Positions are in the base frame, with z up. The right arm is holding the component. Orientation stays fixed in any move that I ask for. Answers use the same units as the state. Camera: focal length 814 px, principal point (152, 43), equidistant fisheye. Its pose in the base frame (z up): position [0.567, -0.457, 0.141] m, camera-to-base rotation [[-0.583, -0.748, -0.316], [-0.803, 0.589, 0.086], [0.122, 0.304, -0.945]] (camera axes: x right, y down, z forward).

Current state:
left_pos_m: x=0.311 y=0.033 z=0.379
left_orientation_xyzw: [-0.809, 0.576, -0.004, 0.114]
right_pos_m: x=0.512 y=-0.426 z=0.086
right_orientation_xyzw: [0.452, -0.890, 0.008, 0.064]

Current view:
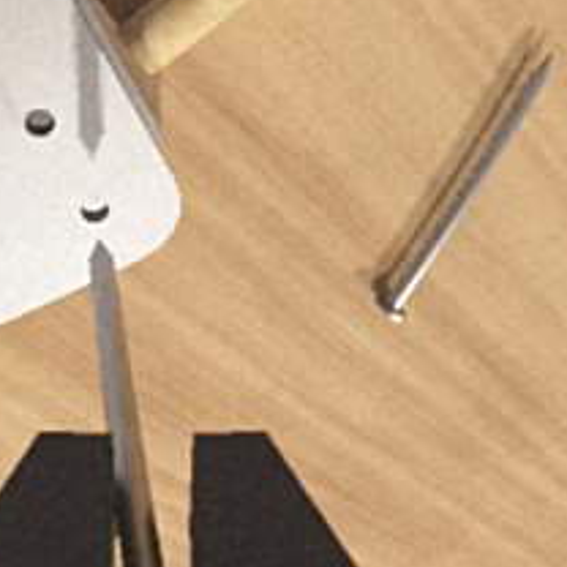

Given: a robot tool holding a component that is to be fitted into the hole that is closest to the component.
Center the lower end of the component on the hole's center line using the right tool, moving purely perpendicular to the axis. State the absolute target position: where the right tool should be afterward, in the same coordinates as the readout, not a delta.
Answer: x=0.511 y=-0.425 z=0.086
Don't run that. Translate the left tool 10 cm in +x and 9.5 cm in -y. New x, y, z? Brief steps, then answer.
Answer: Now at x=0.311 y=0.033 z=0.379
Move by x=0.100 y=-0.095 z=0.000
x: 0.311 + 0.100 = 0.411
y: 0.033 - 0.095 = -0.062
z: 0.379 + 0.000 = 0.379
=> x=0.411 y=-0.062 z=0.379
